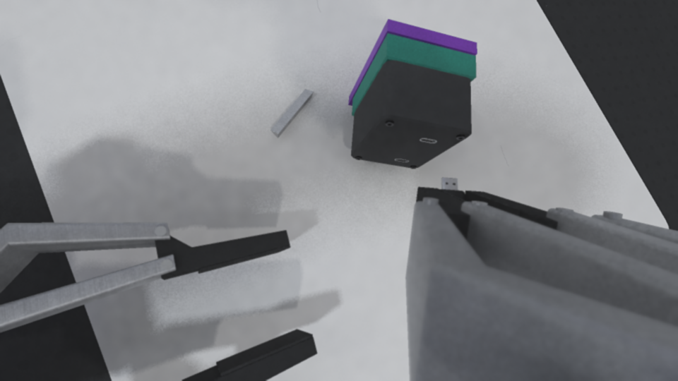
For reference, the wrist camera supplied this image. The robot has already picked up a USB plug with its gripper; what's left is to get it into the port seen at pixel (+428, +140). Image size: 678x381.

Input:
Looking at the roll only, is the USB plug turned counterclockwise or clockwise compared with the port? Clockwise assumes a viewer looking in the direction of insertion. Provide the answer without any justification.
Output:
Counterclockwise
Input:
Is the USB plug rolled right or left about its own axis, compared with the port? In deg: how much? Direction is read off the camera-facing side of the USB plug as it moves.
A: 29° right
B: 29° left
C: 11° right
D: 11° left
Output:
D
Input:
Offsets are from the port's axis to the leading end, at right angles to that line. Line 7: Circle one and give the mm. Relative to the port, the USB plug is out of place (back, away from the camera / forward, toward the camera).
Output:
Forward, toward the camera, 9 mm
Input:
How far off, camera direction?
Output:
9 mm too close to the camera.
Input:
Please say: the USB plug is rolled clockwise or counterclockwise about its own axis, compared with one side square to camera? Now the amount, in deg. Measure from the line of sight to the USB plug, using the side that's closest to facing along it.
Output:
Clockwise, 22°
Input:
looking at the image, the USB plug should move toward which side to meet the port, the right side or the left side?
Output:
the left side
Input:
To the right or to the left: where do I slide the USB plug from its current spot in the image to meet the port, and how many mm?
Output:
To the left, 11 mm
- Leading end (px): [449, 178]
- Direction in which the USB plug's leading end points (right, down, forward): [0.07, -0.96, 0.28]
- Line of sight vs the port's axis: 66°
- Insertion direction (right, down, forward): [0.09, -0.97, 0.23]
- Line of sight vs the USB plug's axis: 70°
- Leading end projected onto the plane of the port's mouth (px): [449, 132]
